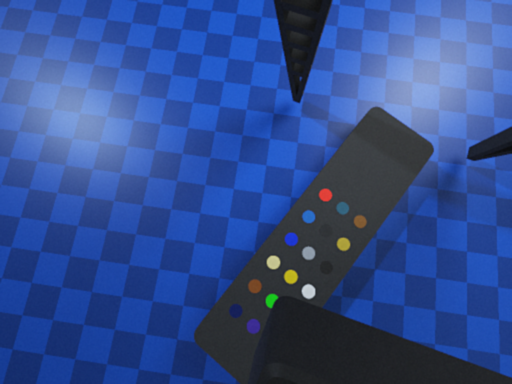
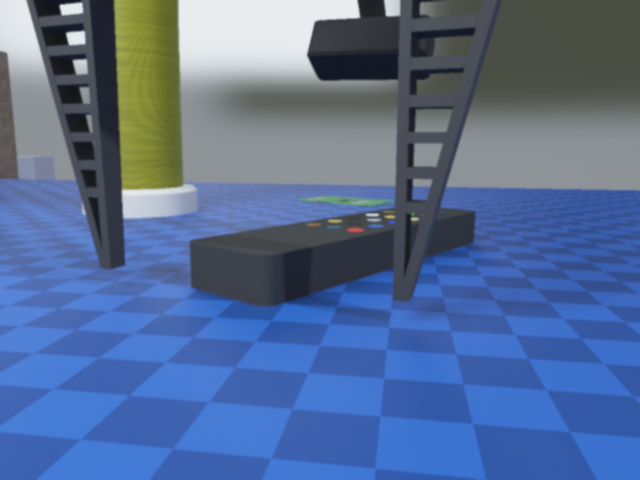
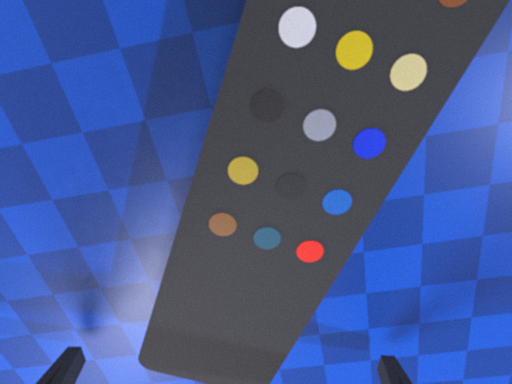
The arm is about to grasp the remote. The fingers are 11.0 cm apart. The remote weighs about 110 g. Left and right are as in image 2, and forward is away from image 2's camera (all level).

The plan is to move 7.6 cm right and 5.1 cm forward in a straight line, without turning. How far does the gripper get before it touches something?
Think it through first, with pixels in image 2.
Path of the gripper's tip: (242, 280) to (428, 253)
Height above the table: 0.7 cm to 0.7 cm
After 6.6 cm, a finger hits the remote at (262, 228).
Answer: About 6.6 cm
